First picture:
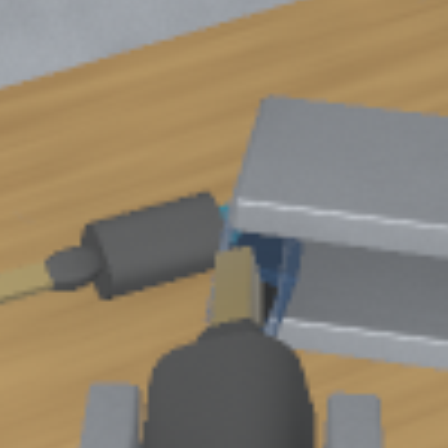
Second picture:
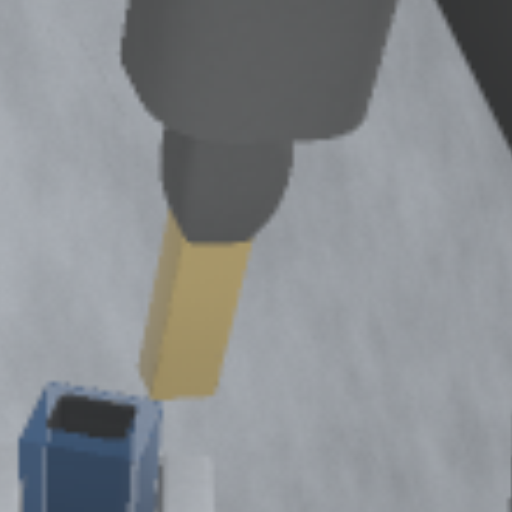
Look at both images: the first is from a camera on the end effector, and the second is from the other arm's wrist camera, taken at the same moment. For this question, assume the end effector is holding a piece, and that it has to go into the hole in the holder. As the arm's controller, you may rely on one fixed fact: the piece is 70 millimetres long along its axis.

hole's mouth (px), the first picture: [250, 303]
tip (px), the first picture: [239, 269]
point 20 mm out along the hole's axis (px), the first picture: [230, 420]
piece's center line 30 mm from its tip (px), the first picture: [231, 430]
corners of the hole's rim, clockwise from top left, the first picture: [237, 276], [278, 288], [262, 330], [222, 318]
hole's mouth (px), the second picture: [92, 416]
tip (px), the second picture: [175, 382]
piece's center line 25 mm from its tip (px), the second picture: [239, 92]
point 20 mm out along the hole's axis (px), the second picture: [103, 183]
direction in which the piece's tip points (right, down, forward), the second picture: [-0.10, 0.69, 0.72]
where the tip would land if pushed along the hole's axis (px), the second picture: [173, 411]
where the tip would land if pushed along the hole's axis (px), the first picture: [242, 255]
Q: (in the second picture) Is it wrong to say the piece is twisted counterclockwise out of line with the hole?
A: No
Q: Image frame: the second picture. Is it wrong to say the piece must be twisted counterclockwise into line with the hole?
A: Yes
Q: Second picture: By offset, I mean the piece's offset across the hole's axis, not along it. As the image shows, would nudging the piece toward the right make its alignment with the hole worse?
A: Yes
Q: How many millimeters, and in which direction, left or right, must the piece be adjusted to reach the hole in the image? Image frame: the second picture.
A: 6.3 mm, left
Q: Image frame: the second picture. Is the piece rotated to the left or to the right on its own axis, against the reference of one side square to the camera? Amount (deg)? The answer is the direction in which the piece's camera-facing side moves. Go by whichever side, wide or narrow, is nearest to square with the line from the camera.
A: Unclear from this view: somewhere between 4.0° right and 32.0° right. A closer look or another angle would help.
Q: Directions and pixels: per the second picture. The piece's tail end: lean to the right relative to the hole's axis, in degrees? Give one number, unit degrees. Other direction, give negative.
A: +5.9
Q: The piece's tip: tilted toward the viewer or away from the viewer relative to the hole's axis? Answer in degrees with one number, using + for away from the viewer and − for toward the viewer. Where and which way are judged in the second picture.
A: +4.3
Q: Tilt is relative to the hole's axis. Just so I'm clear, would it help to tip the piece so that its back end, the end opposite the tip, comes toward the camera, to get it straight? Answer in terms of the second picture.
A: No
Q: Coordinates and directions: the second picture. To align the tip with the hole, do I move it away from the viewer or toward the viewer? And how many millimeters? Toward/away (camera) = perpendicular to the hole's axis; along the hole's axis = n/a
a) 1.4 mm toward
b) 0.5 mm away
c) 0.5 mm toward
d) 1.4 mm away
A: a
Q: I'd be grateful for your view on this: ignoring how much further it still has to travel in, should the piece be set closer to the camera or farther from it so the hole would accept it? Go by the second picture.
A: closer
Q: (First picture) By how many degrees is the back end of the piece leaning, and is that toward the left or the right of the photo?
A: 3.9°, toward the right.
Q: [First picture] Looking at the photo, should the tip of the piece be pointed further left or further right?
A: It should be pointed further right.
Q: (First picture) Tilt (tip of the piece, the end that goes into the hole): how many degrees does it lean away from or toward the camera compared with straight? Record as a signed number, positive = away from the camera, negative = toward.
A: 6.2°
